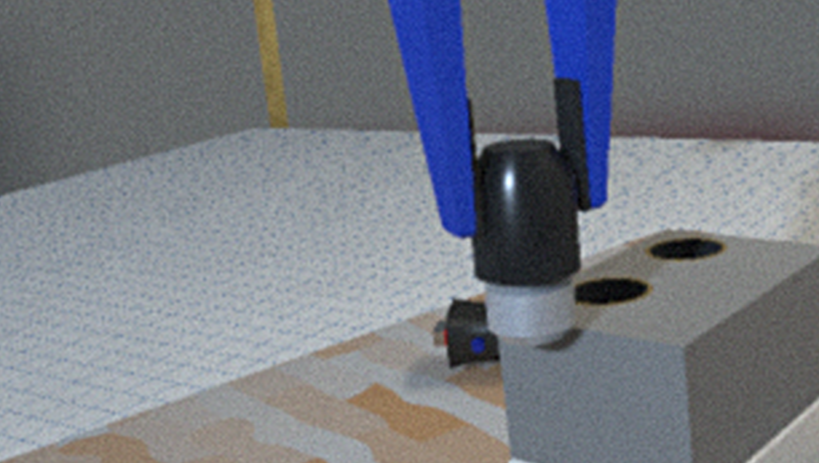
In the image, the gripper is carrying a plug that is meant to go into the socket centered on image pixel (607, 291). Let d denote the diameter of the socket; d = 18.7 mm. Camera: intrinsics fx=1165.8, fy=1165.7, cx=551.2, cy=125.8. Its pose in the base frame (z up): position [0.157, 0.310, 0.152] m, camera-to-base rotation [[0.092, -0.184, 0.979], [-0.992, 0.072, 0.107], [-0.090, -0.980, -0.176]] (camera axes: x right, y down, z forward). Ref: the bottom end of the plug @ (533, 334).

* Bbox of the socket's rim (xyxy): [567, 278, 648, 305]
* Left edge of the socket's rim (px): (567, 294)
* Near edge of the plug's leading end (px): (532, 345)
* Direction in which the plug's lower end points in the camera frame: [0.07, 0.98, 0.16]
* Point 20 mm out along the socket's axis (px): (600, 206)

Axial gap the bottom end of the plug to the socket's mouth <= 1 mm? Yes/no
Yes
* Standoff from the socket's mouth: 0.3 mm
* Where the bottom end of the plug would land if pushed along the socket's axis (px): (533, 336)
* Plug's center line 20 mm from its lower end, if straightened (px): (523, 242)

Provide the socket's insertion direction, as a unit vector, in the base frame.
[0.00, 0.00, -1.00]

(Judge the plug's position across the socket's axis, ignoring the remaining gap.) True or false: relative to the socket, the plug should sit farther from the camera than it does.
True

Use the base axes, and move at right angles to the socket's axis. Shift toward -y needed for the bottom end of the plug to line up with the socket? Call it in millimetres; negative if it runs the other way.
14.4

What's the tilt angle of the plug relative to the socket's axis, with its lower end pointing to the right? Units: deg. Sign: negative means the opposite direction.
-1
